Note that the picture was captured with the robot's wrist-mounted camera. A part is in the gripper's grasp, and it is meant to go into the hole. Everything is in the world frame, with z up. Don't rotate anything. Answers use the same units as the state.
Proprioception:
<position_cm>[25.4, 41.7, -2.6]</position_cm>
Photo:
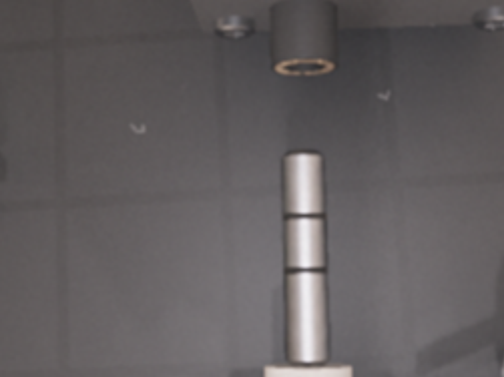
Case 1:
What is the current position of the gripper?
[25.4, 41.7, -2.6]
